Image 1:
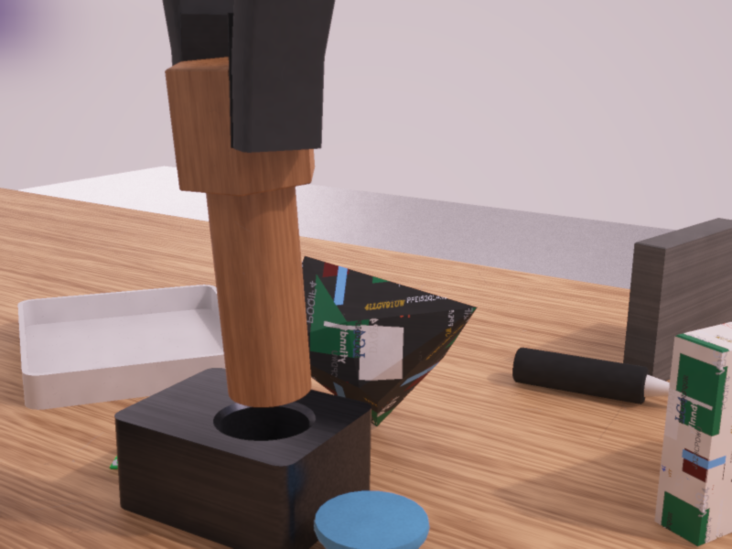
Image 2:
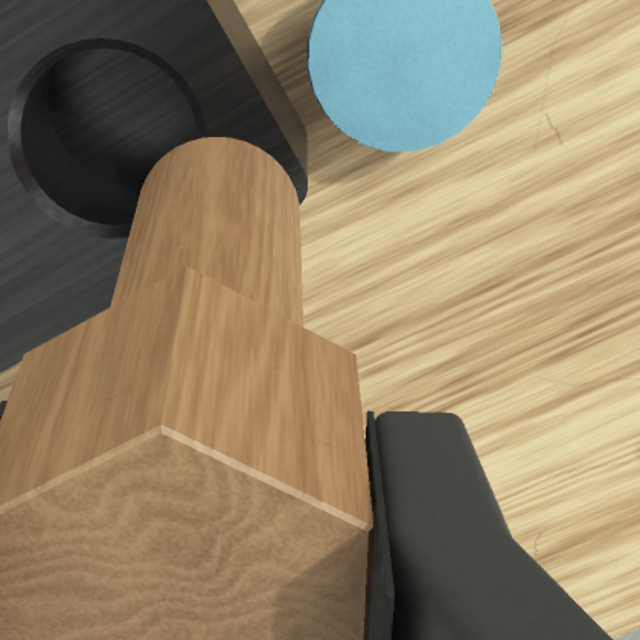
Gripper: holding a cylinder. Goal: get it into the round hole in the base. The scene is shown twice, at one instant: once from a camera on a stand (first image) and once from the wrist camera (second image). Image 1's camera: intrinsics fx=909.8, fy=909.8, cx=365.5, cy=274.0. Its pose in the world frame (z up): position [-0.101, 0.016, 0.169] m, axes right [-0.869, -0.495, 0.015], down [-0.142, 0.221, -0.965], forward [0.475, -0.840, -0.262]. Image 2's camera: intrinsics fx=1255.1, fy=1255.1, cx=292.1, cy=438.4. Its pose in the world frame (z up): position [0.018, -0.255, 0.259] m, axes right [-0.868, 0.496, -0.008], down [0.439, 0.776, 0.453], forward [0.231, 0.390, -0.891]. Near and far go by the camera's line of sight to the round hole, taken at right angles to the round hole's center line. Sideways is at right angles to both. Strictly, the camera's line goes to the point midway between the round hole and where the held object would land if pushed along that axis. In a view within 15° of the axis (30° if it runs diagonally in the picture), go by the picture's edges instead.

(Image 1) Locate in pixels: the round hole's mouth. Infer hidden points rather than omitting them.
[264, 418]

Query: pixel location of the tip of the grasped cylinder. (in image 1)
[270, 388]

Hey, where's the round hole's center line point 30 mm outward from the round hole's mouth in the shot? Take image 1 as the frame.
[263, 338]

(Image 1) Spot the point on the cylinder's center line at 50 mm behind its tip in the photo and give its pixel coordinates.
[255, 240]

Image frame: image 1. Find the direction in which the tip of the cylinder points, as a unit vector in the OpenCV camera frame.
[0.05, 0.95, 0.32]

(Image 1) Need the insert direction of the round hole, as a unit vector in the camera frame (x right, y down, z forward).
[-0.01, 0.96, 0.26]

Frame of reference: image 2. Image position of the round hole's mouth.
[107, 142]

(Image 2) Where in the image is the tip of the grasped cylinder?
[219, 215]

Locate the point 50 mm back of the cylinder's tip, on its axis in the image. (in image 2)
[202, 358]

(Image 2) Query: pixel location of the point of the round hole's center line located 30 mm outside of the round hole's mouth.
[81, 188]

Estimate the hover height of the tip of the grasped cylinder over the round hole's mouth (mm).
21 mm

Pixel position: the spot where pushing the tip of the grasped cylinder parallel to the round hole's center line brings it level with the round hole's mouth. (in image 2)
[226, 182]

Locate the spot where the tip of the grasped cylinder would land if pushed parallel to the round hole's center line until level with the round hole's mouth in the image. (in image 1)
[270, 446]

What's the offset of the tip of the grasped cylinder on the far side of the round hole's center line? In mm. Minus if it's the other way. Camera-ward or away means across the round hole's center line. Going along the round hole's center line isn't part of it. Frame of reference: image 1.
-22

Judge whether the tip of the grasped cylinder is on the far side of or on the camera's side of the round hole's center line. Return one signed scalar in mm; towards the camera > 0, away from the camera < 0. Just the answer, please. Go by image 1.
22

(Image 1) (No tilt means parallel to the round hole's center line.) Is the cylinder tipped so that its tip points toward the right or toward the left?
Its tip points toward the right.

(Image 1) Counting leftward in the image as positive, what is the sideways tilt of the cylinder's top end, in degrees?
4°
